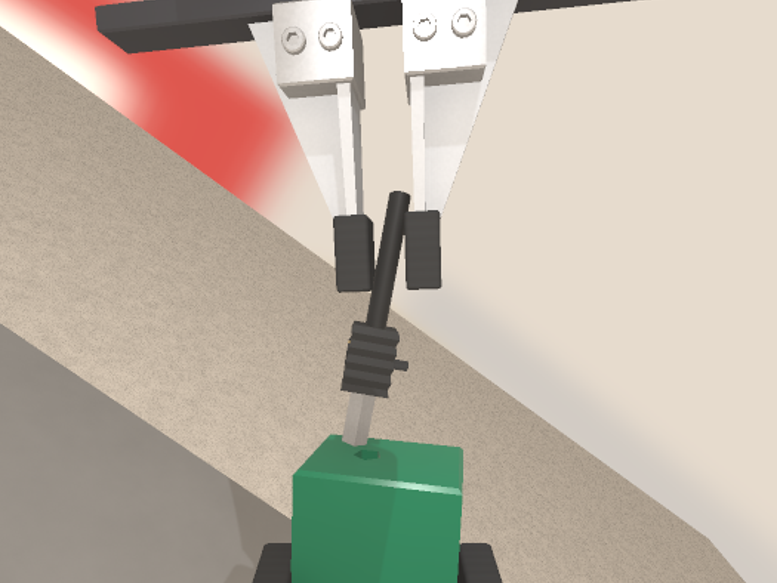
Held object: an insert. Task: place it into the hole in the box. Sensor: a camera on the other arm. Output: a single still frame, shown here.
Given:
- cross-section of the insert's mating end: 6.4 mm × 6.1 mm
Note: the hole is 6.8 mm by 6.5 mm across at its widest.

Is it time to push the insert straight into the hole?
No. Tilt the insert's tail end 8° left, pivoting on its tip. Turn it 14° clockwise, as seen from its tail end. Move the insert 3.5 mm right and 6.0 mm toward the camera. Then slide it straight in.
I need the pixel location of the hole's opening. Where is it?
(367, 454)
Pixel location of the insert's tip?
(354, 441)
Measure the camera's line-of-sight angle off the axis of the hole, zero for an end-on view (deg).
69°
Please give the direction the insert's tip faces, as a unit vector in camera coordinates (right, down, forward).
[-0.18, 0.98, 0.11]
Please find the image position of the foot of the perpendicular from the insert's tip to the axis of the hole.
(367, 450)
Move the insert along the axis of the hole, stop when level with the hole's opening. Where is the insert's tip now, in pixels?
(353, 445)
